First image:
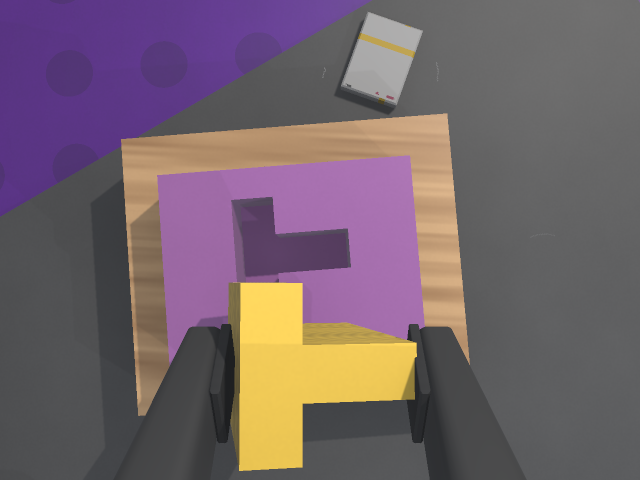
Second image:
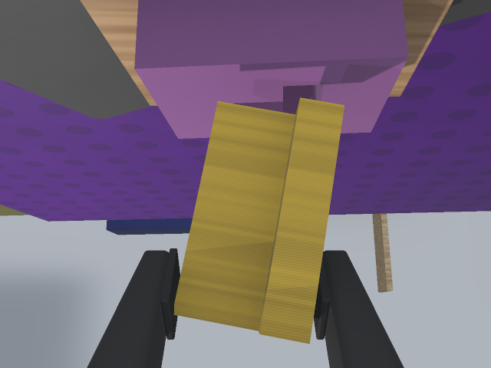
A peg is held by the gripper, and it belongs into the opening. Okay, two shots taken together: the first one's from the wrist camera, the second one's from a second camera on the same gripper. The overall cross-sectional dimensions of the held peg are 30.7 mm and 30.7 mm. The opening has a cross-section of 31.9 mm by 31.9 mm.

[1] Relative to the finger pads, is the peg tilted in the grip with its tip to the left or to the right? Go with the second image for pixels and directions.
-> Right

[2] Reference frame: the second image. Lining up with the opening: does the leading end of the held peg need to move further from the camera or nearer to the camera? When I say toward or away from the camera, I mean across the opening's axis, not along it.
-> Further

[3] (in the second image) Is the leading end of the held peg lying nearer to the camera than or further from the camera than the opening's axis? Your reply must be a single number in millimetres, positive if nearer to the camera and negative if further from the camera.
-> 23.4

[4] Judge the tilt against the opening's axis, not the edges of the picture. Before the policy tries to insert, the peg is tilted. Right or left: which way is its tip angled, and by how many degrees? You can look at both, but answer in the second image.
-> Right, 11 degrees

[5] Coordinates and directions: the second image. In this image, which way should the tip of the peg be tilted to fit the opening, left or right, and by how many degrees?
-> Left, 11 degrees

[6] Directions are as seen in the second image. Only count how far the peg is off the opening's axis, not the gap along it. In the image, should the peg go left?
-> Yes

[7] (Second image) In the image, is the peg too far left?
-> No

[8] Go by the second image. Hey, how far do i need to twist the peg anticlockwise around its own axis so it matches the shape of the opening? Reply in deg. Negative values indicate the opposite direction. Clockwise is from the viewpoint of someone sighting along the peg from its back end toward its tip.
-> 4
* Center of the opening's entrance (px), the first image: (292,252)
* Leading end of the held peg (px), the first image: (288,342)
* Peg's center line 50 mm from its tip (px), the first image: (326,370)
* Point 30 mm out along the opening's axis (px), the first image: (285,248)
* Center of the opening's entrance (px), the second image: (269,109)
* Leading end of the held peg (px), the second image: (275,118)
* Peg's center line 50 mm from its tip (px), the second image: (240,309)
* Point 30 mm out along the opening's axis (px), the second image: (271,200)
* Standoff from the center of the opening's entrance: 12.8 mm
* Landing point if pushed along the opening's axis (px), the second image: (274,74)
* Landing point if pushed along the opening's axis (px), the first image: (291,337)

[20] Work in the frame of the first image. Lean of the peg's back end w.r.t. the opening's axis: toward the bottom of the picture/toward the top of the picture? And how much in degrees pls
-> Up, 1°

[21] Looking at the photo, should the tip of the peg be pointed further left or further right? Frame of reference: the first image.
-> It should be pointed further right.
